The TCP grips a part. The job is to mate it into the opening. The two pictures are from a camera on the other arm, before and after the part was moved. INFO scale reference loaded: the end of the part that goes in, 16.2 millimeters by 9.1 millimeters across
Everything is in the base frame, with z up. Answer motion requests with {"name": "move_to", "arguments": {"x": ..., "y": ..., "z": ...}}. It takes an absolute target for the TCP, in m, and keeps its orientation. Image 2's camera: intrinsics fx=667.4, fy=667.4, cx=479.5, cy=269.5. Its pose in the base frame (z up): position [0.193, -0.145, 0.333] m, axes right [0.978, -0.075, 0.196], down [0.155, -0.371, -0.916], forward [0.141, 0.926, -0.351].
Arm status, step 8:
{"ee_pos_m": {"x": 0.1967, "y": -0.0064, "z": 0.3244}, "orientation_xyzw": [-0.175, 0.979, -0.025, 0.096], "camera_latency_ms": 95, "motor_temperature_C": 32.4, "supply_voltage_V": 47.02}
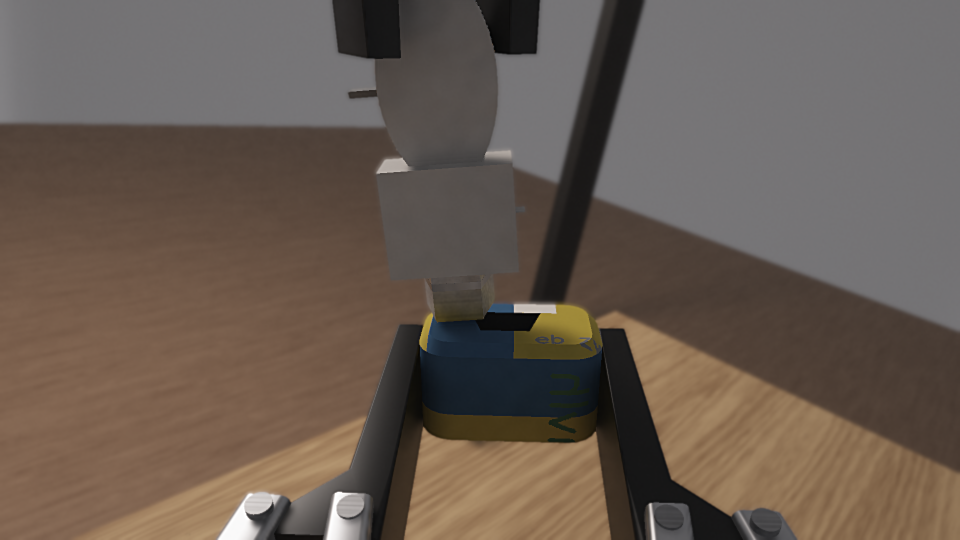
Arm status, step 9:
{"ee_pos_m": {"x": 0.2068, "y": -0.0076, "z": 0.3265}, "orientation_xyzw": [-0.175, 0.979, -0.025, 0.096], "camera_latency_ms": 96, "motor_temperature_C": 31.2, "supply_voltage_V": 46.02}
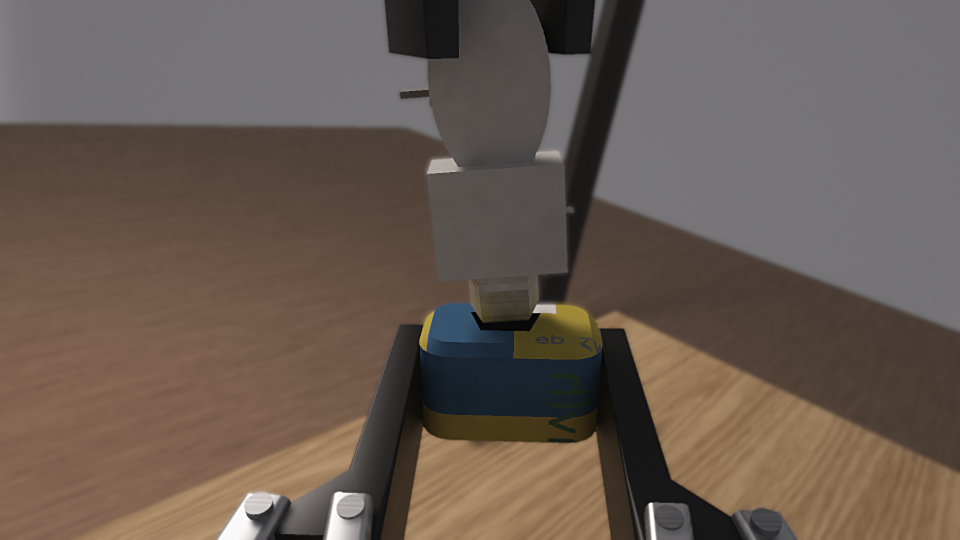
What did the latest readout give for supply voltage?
46.02 V

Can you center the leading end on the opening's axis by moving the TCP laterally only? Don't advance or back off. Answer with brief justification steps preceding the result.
Now at {"x": 0.2068, "y": -0.0076, "z": 0.3265}
Move by {"x": -0.0002, "y": -0.0016, "z": -0.0001}
x: 0.2068 - 0.0002 = 0.2066
y: -0.0076 - 0.0016 = -0.0092
z: 0.3265 - 0.0001 = 0.3264
Final answer: {"name": "move_to", "arguments": {"x": 0.2066, "y": -0.0092, "z": 0.3264}}

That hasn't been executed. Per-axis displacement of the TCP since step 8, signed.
{"x": 0.0101, "y": -0.0012, "z": 0.0021}
